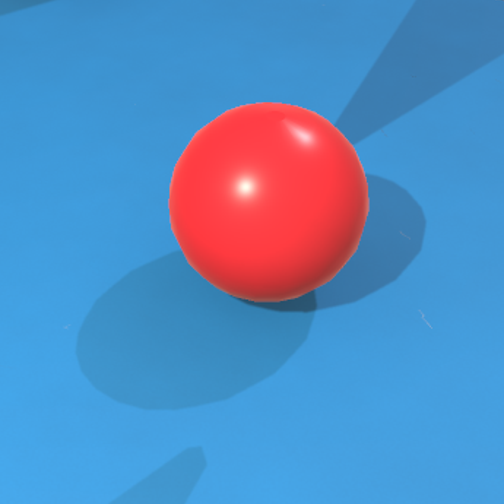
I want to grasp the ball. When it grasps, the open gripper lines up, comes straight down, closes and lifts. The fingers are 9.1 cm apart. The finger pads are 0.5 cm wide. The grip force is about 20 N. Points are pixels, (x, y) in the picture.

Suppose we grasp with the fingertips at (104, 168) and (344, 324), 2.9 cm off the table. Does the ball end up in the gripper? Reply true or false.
false
